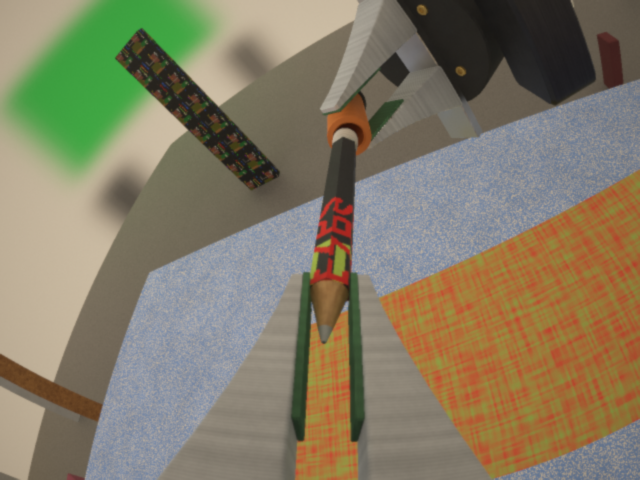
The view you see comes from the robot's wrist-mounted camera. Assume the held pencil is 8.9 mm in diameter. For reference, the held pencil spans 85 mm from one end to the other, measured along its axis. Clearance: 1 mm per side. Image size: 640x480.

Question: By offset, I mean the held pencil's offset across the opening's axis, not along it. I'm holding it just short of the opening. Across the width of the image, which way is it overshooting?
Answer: To the left.
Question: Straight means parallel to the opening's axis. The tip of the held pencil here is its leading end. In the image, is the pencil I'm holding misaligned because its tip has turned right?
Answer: Yes
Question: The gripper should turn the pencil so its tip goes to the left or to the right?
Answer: So the tip goes to the left.
